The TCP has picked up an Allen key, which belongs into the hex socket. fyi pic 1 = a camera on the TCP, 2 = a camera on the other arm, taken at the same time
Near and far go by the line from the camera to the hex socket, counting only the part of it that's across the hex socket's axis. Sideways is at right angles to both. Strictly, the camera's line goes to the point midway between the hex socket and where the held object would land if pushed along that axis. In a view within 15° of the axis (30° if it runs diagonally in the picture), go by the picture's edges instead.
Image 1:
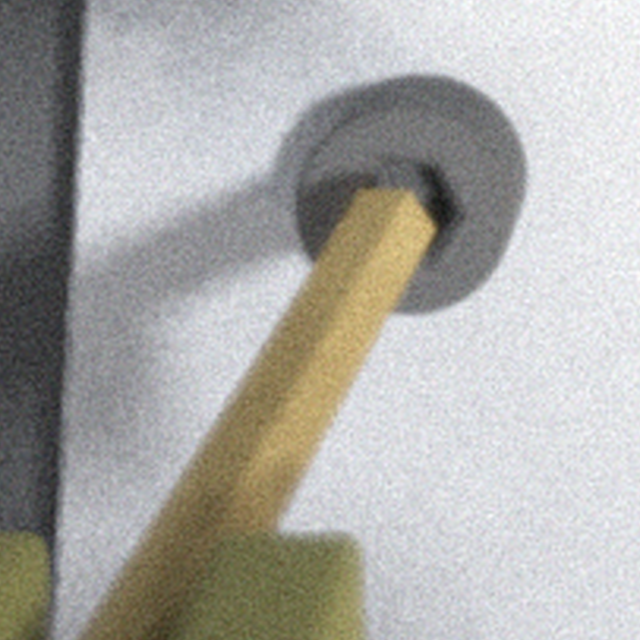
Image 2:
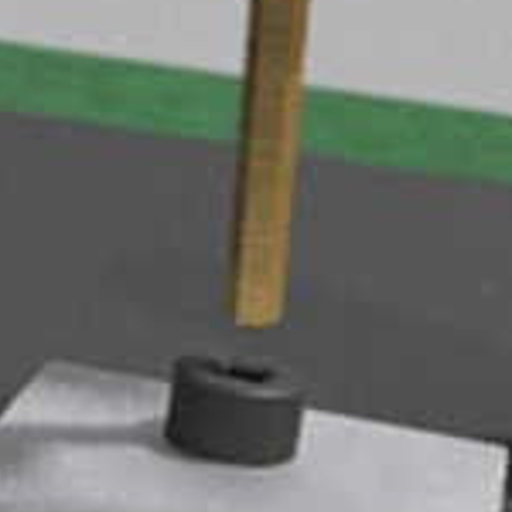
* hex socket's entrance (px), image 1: (403, 211)
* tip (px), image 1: (389, 225)
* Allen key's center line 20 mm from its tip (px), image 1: (285, 405)
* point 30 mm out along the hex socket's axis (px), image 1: (285, 418)
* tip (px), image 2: (251, 318)
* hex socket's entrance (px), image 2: (242, 370)
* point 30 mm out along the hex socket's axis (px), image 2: (292, 62)
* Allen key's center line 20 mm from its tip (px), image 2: (269, 118)
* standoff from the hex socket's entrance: 5.0 mm
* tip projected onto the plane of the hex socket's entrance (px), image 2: (243, 368)
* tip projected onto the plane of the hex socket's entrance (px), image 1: (404, 198)

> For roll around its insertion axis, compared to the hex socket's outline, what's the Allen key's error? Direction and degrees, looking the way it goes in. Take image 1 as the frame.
Counterclockwise 5°

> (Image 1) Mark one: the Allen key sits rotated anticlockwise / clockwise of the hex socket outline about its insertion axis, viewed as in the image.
anticlockwise

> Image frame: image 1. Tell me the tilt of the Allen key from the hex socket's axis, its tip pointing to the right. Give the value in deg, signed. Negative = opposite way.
0

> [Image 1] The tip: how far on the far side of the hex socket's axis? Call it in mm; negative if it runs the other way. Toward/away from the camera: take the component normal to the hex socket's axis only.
-0.7

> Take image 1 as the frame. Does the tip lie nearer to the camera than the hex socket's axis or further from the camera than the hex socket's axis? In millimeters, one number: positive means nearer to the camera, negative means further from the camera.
0.7

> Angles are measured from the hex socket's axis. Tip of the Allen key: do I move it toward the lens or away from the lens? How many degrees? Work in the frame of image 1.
Away from the lens, 8°

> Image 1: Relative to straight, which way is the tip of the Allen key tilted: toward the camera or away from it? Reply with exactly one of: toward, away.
toward

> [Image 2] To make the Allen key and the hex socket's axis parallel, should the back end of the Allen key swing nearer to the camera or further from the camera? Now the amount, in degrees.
7 degrees further

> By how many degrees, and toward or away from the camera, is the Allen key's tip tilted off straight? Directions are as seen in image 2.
7 degrees, away from the camera.
